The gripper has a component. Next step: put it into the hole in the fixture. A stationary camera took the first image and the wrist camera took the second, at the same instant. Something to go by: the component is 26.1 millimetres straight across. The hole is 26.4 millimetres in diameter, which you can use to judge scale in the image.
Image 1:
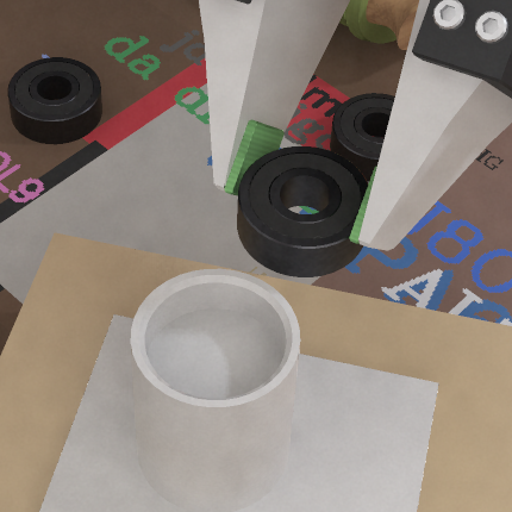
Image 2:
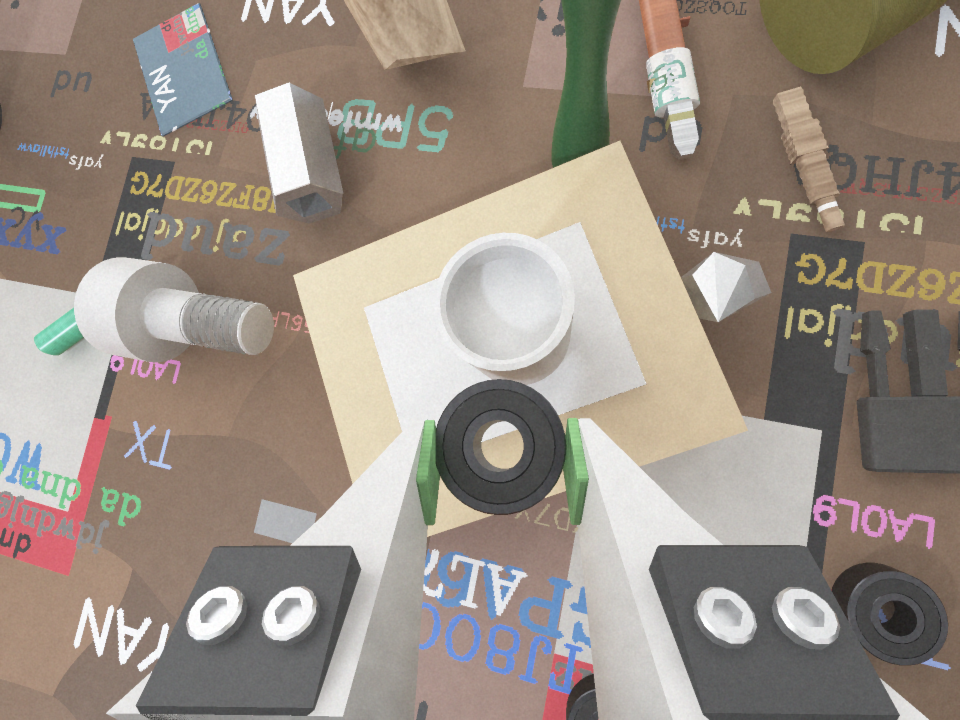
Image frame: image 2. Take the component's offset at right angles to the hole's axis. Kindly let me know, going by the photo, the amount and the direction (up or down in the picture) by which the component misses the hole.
Down, 31.7 mm
